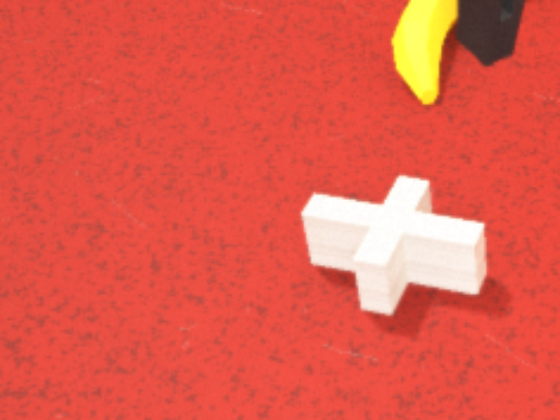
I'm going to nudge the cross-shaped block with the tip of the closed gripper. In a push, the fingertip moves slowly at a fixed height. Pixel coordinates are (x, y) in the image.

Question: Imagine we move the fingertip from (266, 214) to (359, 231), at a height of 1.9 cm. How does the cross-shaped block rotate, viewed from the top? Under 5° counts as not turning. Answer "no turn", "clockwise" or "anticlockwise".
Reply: no turn

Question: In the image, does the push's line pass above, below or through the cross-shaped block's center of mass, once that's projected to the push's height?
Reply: Through it

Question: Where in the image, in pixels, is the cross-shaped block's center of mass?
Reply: (395, 244)
